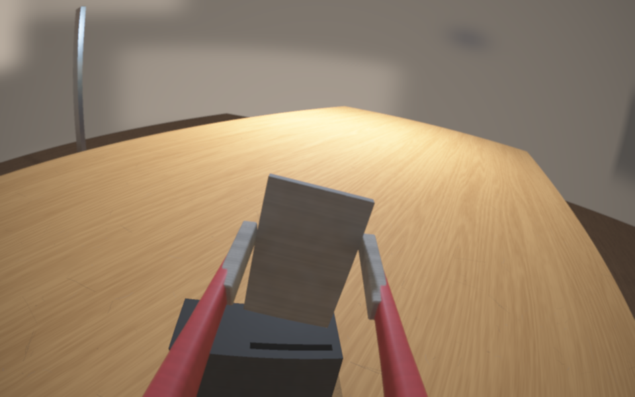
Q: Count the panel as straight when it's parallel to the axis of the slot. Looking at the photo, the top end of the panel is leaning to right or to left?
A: right
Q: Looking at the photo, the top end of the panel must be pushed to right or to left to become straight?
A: left
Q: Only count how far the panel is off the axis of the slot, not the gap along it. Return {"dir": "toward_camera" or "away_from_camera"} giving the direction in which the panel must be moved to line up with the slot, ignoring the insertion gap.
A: {"dir": "toward_camera"}
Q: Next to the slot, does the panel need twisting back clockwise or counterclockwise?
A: counterclockwise
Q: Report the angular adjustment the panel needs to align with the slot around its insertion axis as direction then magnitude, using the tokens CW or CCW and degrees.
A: CCW 7
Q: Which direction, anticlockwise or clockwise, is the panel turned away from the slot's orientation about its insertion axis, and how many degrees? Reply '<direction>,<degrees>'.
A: clockwise,7
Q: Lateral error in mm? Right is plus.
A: -4.3 mm
